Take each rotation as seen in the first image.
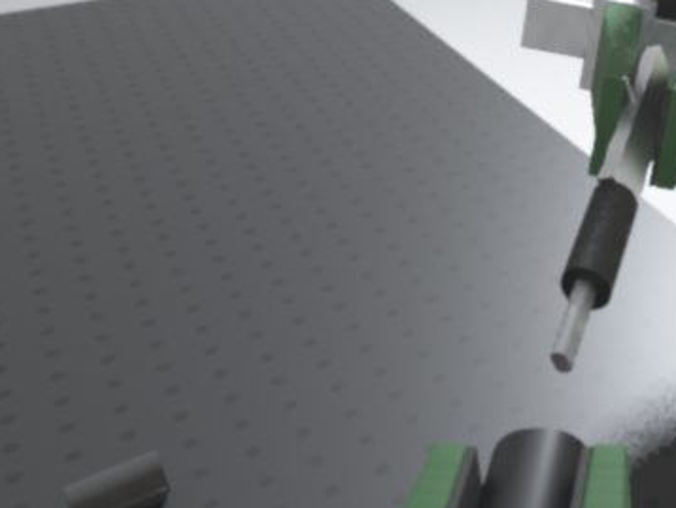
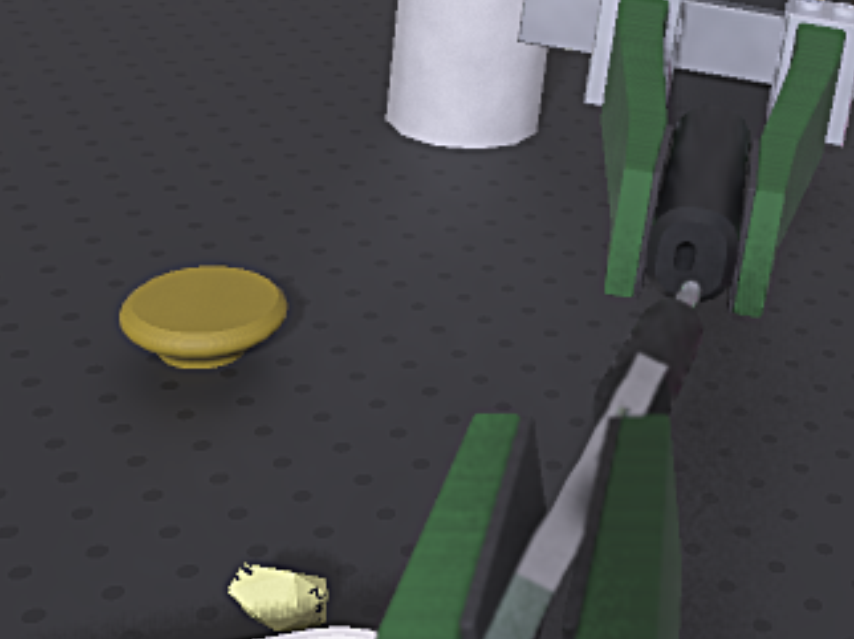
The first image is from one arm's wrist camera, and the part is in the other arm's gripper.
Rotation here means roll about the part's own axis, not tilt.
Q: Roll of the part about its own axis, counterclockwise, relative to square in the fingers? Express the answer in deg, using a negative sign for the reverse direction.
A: 25

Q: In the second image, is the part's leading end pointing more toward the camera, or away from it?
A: Away
